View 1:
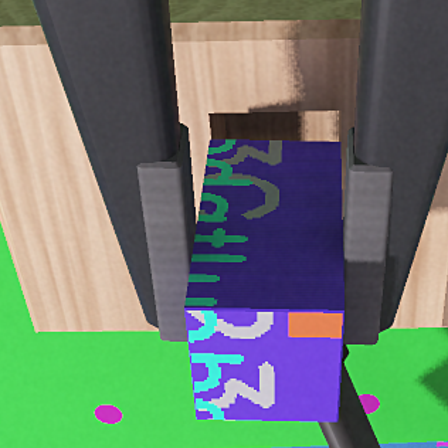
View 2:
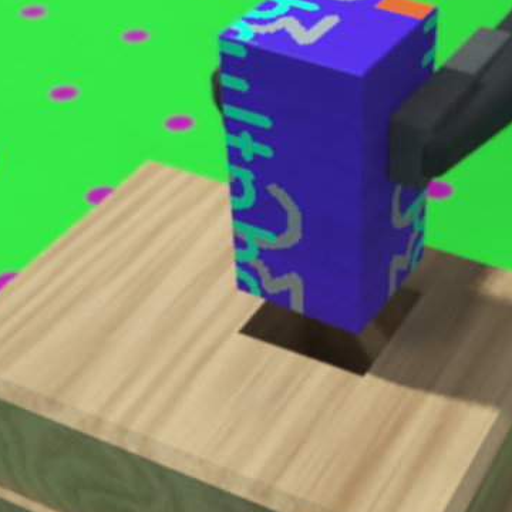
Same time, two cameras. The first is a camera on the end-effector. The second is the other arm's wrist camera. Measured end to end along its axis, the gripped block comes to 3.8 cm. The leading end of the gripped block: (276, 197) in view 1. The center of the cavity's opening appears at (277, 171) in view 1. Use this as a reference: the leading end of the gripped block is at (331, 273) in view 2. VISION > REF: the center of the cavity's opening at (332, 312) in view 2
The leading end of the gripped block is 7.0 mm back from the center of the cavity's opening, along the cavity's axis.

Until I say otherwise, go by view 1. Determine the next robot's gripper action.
Roll the gripped block 2.2° counterclockwise, as seen from its tail end. Then slide it straight in.
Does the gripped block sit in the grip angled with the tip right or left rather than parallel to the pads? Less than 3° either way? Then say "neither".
neither
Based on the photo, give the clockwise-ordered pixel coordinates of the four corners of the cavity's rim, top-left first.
(208, 113), (340, 110), (340, 224), (220, 226)
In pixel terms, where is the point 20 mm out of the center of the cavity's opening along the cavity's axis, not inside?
(273, 249)
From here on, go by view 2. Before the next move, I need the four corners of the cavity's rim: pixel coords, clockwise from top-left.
(304, 254), (423, 293), (363, 377), (237, 332)
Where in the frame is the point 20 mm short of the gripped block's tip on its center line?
(331, 149)
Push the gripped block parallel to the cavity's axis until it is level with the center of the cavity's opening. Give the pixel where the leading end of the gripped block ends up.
(332, 312)
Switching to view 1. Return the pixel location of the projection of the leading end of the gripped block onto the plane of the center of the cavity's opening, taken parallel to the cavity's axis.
(277, 171)
